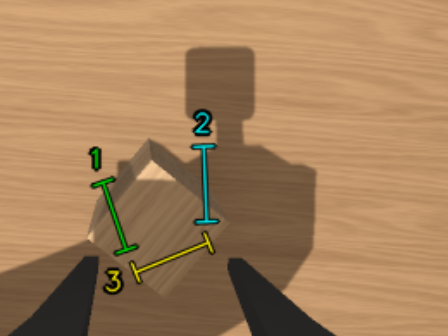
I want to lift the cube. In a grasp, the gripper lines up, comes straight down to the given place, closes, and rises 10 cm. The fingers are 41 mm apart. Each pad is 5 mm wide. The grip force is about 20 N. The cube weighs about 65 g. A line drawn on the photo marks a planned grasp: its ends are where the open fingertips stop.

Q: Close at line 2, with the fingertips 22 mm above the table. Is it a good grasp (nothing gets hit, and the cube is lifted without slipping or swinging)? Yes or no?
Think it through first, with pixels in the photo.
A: Open fingertips: (203, 146) and (206, 221)
Way in: a finger hits the cube at (210, 245).
Answer: No
